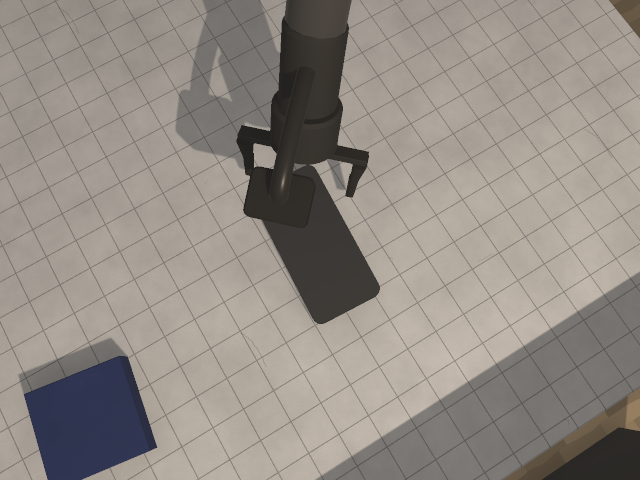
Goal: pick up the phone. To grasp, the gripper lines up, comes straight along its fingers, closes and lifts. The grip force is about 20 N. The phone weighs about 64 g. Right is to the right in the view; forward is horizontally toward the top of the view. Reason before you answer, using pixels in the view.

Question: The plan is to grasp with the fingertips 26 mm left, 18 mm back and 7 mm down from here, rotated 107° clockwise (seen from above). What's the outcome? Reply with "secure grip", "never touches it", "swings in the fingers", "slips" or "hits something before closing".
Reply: Open fingertips: (246, 245) and (295, 167)
Their height above the table: 6 mm
Way in: clear.
The fingers overlap it by 3 mm from their tips.
They meet a corner or a slope.
That's too steep for friction to hold.
Answer: slips
